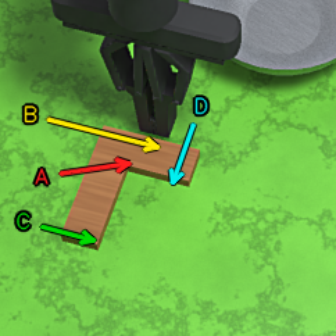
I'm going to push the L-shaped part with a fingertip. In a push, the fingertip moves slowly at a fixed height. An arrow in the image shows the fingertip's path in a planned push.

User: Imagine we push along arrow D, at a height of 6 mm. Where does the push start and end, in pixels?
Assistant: From (193, 124) to (172, 182)

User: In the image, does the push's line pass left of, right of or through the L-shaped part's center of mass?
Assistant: Right of it

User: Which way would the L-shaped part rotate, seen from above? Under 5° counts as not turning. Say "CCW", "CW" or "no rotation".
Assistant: CW
